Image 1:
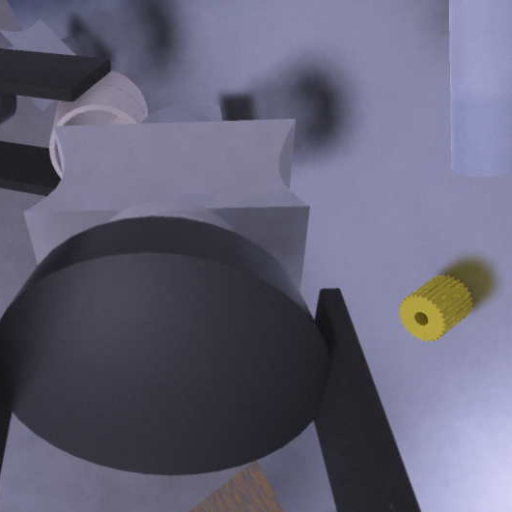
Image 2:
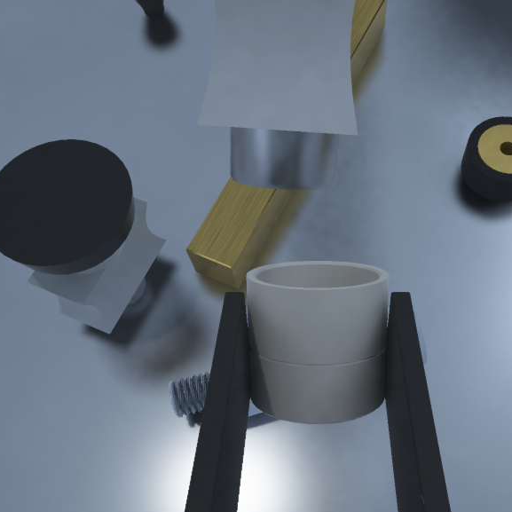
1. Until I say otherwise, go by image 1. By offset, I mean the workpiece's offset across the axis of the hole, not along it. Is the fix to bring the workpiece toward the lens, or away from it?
Away from the lens, 9.1 mm.

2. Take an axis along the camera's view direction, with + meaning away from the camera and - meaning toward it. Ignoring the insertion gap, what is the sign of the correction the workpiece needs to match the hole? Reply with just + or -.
+

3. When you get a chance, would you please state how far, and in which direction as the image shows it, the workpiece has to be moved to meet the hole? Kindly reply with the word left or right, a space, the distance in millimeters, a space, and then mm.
left 19.5 mm

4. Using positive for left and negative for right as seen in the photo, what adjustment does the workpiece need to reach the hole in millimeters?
+19.5 mm

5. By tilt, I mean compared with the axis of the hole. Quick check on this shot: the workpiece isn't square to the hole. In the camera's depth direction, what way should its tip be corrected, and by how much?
Away from the camera, 4.2°

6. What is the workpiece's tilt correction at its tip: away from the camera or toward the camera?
The tip needs 4.2° away from the camera.

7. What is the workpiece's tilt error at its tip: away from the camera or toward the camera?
The tip is off by 4.2° toward the camera.

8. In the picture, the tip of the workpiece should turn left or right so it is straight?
left
